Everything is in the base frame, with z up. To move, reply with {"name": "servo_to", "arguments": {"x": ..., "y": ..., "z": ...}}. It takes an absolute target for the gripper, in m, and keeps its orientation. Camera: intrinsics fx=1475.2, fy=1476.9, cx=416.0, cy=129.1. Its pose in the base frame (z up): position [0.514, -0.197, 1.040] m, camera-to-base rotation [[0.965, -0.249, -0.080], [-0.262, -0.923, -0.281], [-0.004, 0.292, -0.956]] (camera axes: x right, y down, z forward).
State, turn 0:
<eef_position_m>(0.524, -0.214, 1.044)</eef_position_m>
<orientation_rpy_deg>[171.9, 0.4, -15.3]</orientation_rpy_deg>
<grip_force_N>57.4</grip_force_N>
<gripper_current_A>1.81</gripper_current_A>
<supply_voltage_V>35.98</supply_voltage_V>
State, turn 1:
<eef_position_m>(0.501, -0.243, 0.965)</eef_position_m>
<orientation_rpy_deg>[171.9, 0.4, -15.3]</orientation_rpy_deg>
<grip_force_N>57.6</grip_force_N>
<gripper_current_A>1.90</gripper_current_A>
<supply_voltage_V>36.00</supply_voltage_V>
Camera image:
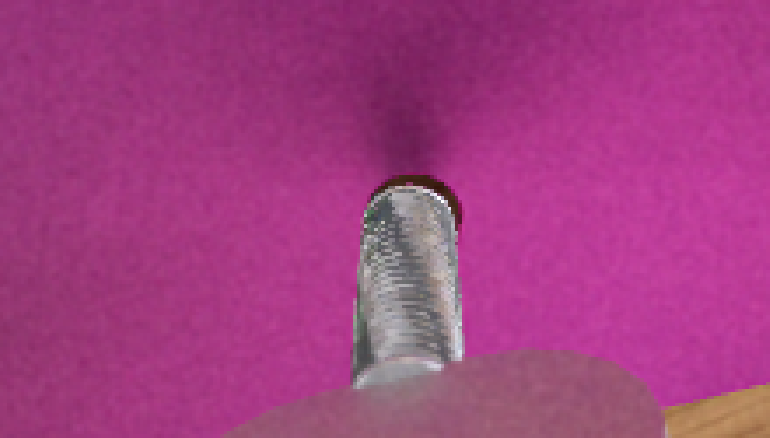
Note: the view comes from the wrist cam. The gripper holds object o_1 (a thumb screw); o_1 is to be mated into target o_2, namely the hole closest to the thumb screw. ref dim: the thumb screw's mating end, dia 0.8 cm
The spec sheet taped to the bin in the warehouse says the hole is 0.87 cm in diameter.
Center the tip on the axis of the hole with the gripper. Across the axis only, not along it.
{"name": "servo_to", "arguments": {"x": 0.500, "y": -0.246, "z": 0.965}}

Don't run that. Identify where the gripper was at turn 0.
(0.524, -0.214, 1.044)
